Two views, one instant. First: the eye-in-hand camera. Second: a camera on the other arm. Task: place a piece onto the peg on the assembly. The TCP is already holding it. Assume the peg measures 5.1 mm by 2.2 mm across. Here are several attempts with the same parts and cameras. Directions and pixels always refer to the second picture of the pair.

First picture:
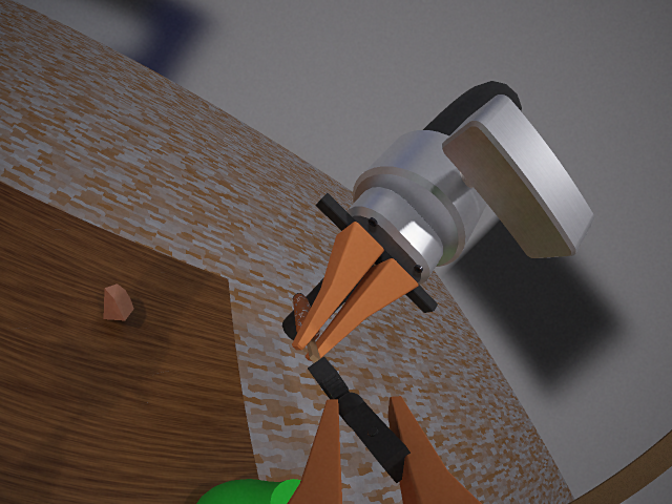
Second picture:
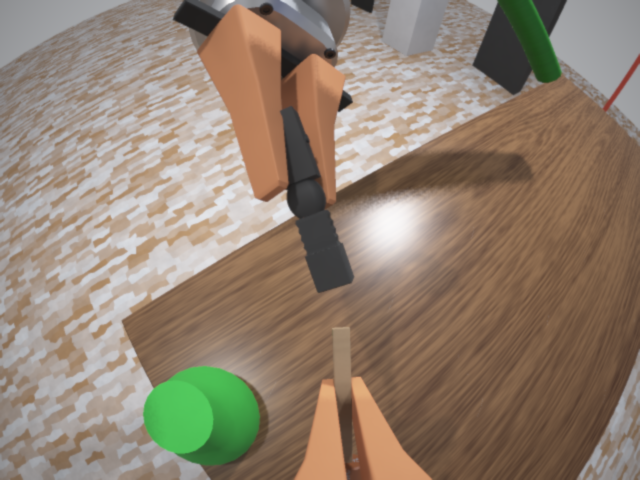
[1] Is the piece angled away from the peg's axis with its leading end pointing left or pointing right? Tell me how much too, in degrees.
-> right, 17 degrees

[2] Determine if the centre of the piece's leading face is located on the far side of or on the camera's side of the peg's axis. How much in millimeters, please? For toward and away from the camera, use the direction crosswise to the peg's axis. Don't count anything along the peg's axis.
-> camera's side, 1.0 mm
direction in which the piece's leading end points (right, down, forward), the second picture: [0.33, 0.94, 0.02]

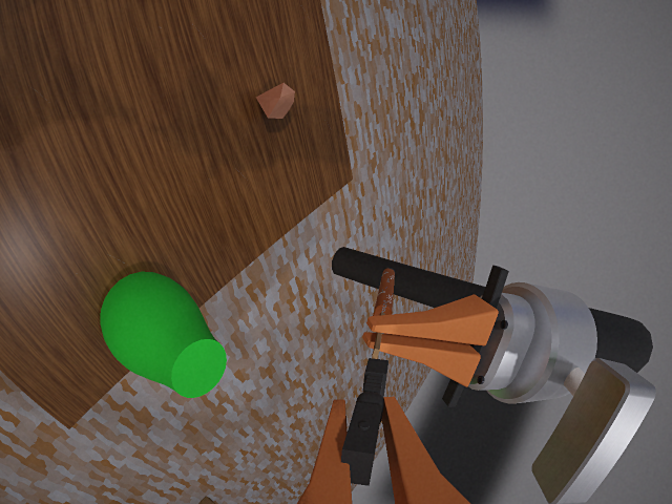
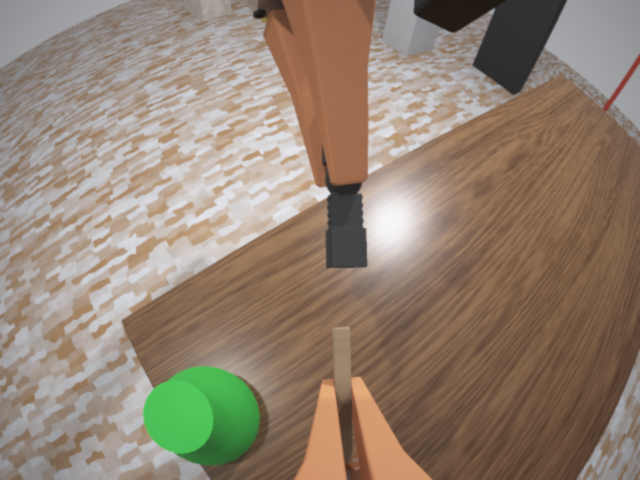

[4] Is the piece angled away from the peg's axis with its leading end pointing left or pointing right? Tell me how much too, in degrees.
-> left, 1 degree

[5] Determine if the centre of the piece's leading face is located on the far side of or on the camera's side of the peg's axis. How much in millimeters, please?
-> camera's side, 1.2 mm
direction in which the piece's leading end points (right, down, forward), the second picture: [0.02, 1.00, -0.10]

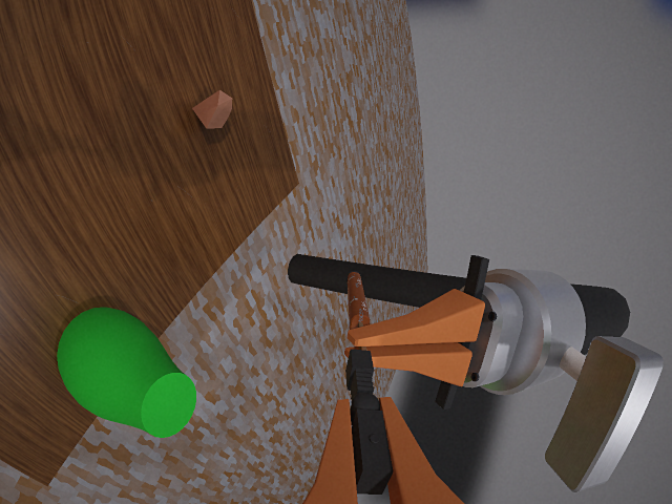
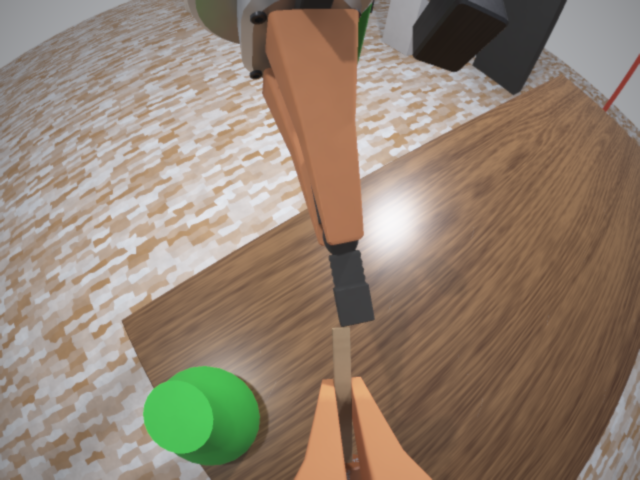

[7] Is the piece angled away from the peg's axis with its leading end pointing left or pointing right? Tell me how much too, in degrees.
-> right, 8 degrees

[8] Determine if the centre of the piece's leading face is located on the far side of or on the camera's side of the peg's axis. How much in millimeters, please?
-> far side, 4.4 mm
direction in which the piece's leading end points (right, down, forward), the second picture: [0.19, 0.98, 0.00]
